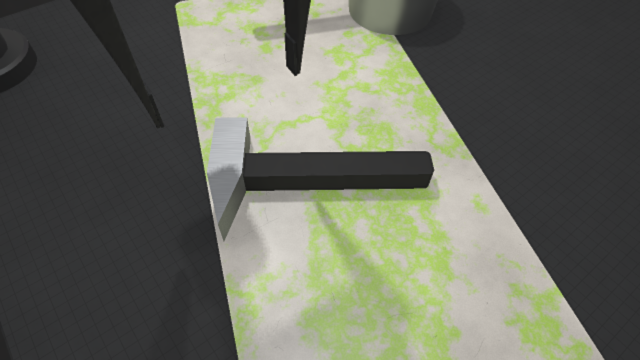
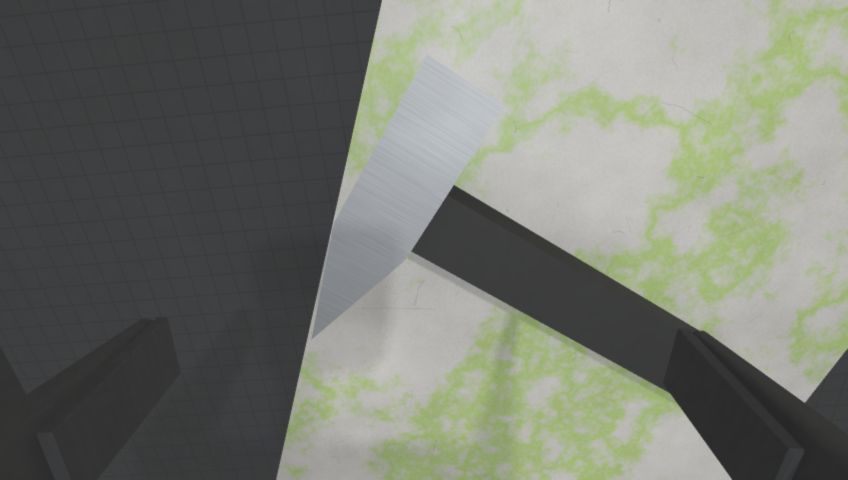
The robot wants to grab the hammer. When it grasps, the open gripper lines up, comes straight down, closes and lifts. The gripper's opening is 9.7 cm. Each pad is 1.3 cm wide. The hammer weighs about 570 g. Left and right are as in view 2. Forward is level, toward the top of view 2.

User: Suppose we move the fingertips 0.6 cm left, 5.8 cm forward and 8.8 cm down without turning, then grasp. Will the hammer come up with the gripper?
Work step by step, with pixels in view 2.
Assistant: Open fingertips: (259, 38) and (553, 44)
Their height above the table: 0.9 cm
Way in: clear.
The fingers overlap it by 1.8 cm from their tips.
They only catch its edge, so the first finger pushes it aside.
Answer: No.

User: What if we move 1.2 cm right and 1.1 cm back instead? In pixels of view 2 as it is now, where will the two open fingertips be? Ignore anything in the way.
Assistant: (244, 388) and (716, 398)

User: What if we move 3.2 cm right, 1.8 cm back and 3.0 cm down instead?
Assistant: (364, 334) and (719, 341)

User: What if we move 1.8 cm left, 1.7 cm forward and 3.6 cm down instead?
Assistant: (163, 207) and (540, 215)

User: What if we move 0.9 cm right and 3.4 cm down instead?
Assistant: (274, 268) and (637, 276)

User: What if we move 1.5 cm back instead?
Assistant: (191, 405) and (653, 415)

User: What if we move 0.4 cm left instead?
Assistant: (155, 344) and (648, 355)

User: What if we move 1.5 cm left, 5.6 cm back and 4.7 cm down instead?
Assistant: (239, 398) and (522, 404)
